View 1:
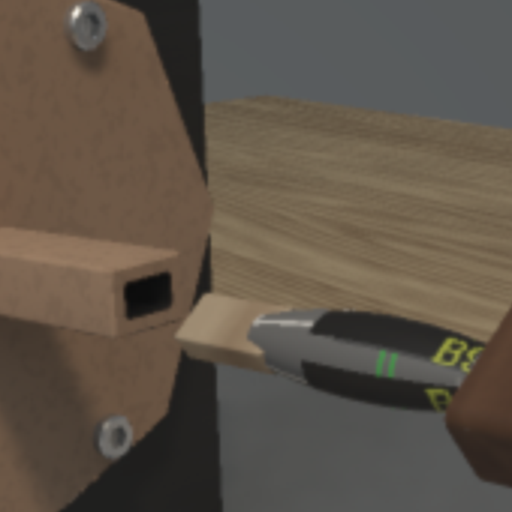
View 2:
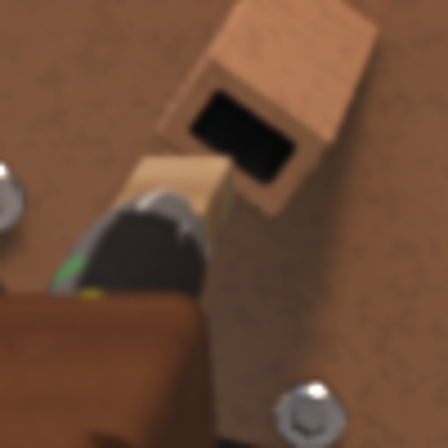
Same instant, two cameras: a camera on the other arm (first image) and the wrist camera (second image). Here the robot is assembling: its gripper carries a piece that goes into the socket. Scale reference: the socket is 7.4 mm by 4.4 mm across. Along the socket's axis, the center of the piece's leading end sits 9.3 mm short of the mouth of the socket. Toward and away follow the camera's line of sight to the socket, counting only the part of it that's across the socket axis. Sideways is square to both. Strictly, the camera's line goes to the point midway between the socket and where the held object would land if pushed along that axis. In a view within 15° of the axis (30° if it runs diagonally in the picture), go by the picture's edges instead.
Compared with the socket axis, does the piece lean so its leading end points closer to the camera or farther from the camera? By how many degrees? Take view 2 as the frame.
0°

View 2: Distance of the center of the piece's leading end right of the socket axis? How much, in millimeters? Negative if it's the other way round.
-1.9

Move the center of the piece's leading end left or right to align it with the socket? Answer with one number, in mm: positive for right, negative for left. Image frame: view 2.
1.9

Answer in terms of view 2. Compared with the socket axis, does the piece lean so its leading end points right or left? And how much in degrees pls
0°

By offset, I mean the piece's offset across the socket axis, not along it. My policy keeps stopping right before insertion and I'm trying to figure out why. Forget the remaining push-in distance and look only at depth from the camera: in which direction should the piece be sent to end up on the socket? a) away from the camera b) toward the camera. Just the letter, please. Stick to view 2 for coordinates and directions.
b

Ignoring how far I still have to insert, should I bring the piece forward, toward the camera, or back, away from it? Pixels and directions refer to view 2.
I should bring it forward.

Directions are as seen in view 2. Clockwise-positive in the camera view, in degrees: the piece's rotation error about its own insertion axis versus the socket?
-38°

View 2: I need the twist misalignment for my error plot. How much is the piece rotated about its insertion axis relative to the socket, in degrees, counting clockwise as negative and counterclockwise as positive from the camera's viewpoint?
38°
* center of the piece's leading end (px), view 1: (196, 324)
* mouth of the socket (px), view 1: (148, 295)
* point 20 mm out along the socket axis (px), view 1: (282, 318)
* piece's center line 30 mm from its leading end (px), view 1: (426, 368)
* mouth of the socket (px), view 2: (243, 138)
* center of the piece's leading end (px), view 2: (189, 180)
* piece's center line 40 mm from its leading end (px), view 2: (73, 386)
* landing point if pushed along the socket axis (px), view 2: (210, 142)
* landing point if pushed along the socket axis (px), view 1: (138, 313)
